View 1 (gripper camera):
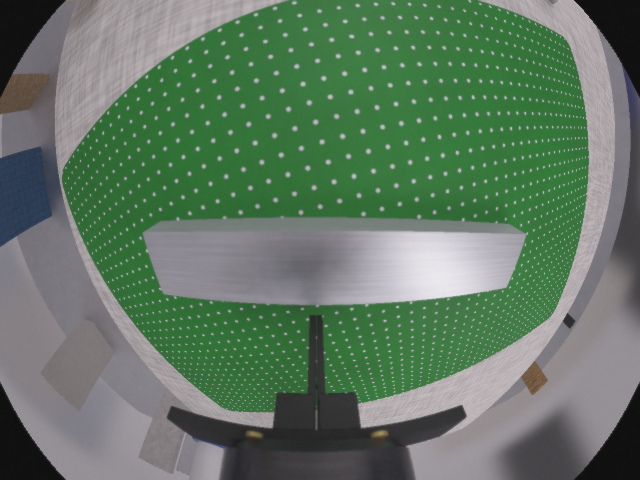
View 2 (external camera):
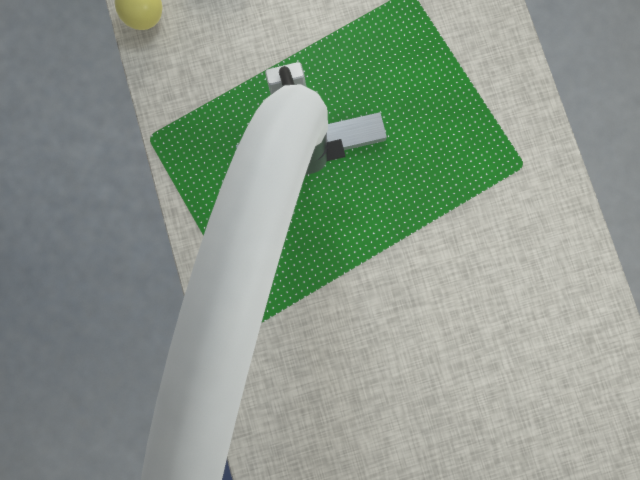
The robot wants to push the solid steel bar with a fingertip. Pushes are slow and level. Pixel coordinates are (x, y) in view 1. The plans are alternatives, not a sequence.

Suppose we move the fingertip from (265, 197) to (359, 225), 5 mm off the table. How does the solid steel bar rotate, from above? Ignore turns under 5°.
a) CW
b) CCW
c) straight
c

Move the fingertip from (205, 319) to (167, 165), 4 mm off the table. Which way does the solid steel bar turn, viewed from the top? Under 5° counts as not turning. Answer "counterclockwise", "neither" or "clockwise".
clockwise

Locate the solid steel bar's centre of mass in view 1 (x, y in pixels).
(354, 261)

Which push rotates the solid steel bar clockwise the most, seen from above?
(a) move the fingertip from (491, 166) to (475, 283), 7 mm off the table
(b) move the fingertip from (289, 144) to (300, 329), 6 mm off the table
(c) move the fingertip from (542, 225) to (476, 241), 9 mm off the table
(a)

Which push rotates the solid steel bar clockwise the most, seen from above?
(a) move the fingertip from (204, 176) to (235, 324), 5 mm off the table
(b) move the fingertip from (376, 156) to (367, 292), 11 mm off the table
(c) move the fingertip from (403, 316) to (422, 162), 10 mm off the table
(b)

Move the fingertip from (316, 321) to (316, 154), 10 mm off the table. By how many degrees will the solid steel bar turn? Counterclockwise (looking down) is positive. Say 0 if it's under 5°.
-38

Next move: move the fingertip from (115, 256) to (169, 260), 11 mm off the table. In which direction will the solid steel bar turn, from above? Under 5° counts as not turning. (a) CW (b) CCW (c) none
c

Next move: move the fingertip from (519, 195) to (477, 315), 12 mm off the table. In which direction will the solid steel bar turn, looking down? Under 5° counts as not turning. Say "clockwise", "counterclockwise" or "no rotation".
clockwise

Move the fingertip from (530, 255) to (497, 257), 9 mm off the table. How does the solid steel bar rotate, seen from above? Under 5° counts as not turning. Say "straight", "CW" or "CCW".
straight
